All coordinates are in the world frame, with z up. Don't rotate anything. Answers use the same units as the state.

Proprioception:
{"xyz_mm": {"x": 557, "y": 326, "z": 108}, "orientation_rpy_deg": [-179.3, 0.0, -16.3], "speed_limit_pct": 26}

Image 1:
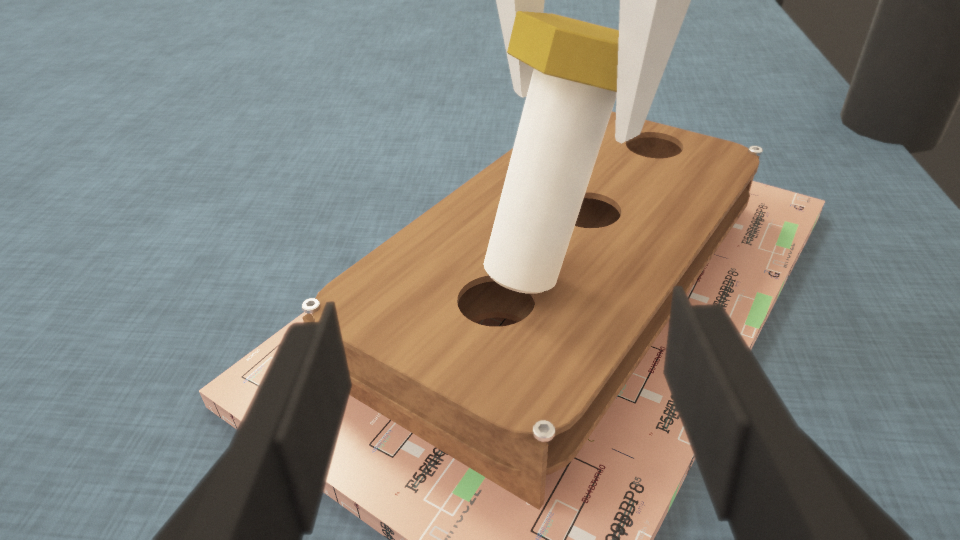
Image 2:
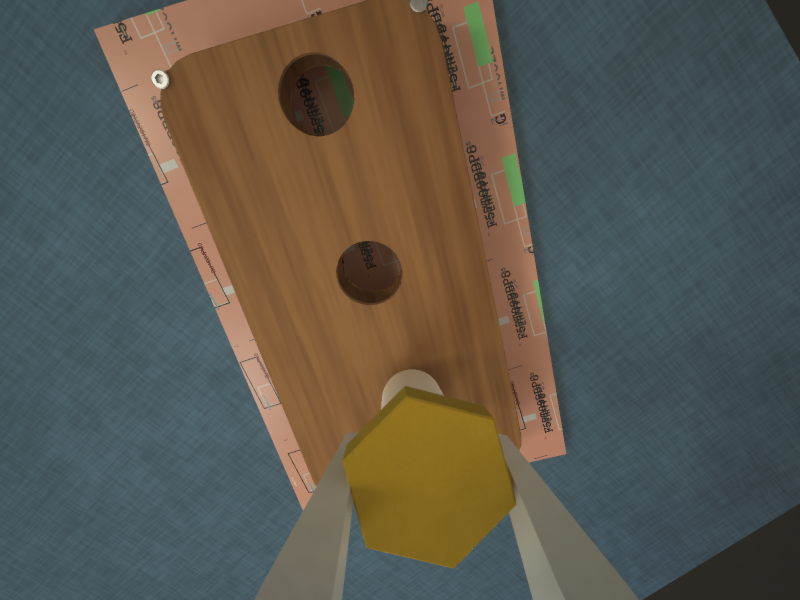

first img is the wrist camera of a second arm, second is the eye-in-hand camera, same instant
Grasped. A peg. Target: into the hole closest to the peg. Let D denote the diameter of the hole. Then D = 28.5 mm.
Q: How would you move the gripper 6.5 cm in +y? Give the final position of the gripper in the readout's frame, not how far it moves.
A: {"x": 557, "y": 391, "z": 108}
